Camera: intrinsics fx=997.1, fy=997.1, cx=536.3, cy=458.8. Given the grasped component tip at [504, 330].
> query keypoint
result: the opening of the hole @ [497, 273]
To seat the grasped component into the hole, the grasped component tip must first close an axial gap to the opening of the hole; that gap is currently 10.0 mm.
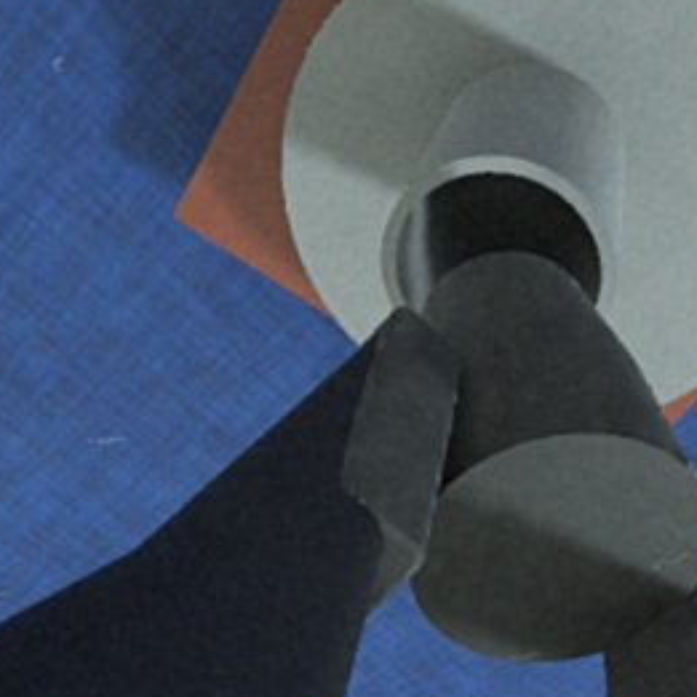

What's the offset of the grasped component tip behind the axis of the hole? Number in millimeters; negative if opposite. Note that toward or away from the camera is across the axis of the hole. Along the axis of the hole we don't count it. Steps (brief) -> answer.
Tip at [504, 330], hole at [497, 273]
Gap along the axis ≈ 10.0 mm
Pushed straight in, it lands at [514, 292]
Its miss has a component of 13.1 px away from the viewer
Scale that way ≈ 7.42 px/mm
Offset = 13.1 / 7.42 = 1.8 mm
Answer: 1.8
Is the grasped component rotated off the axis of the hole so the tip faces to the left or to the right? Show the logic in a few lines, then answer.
Tip at [504, 330]
30 mm back along its center line: [548, 498]
If it were straight, that would be at [463, 489]
The difference has a component of 84.7 px to the right
At about 11.01 px/mm, that's 84.7 / 11.01 = 7.7 mm
Its rear end leans asin(7.7 / 30) = 15° that way, so its tip points to the left
Answer: Left
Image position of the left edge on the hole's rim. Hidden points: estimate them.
[396, 244]
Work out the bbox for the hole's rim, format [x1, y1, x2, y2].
[395, 171, 602, 363]
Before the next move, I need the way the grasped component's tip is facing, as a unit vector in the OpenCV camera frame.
[-0.16, -0.61, 0.78]
